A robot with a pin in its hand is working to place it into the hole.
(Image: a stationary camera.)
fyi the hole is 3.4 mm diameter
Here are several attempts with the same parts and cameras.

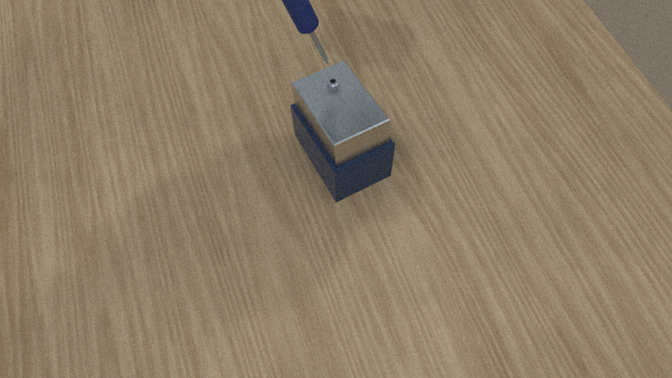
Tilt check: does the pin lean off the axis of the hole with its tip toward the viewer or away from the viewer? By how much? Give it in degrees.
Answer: 1° away

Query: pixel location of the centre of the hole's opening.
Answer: [332, 81]

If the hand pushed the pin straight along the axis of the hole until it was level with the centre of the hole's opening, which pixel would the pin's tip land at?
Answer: [329, 80]

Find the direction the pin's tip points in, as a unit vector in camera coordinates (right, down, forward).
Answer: [0.32, 0.47, 0.82]

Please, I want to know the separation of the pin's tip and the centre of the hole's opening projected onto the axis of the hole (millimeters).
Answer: 12.4

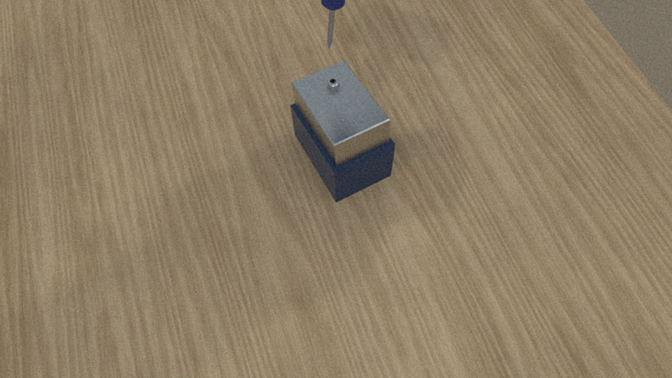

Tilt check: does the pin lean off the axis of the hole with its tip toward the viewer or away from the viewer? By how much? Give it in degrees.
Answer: 1° toward

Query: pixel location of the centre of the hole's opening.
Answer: [332, 81]

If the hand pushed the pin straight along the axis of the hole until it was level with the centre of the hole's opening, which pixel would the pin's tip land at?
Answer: [331, 77]

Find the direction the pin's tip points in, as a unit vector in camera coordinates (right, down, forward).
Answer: [-0.08, 0.55, 0.83]

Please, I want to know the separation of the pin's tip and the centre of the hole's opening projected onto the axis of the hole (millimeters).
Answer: 20.5
